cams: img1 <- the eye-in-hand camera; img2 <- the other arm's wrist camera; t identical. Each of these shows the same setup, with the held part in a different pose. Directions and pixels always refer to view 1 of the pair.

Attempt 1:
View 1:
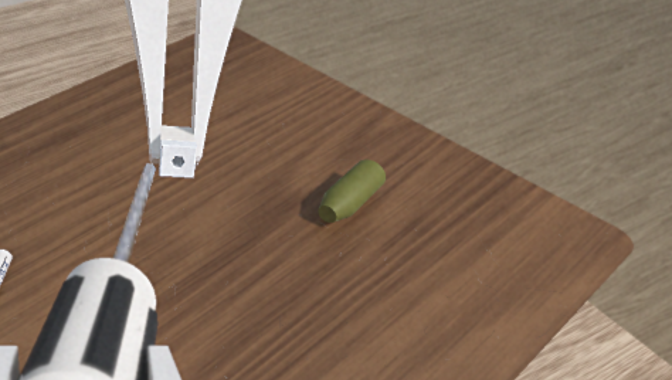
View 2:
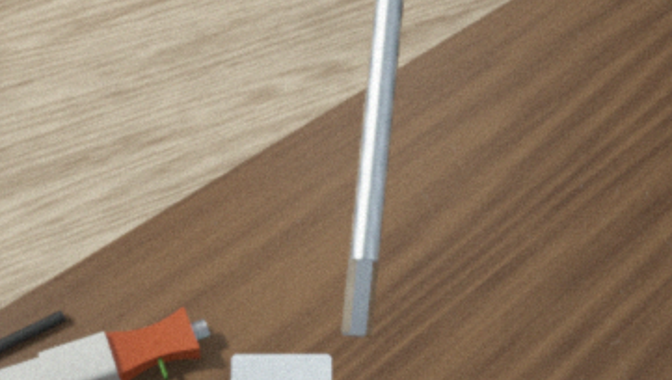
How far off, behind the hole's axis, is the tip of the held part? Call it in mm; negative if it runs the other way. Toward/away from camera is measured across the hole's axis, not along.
0.4
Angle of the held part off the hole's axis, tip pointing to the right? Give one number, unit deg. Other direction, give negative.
6
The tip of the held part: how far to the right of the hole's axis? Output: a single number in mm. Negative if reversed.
-9.6
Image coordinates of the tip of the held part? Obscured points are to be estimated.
(149, 168)

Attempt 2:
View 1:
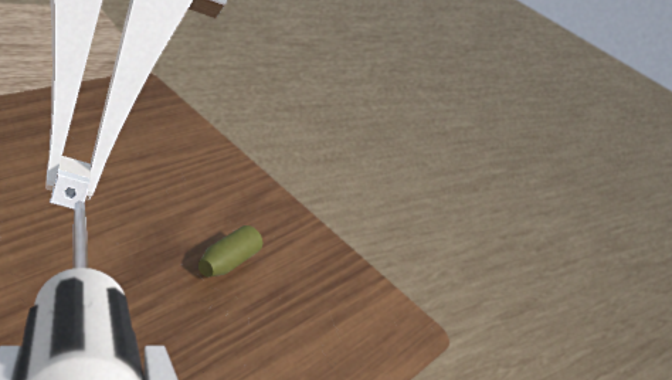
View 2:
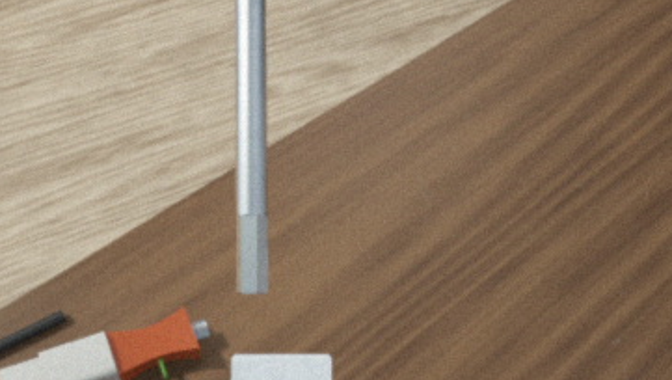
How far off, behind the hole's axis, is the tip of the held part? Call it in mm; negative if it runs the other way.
1.2
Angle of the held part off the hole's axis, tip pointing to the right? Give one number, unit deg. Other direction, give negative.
-1
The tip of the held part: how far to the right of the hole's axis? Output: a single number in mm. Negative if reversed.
3.8
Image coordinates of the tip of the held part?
(79, 205)
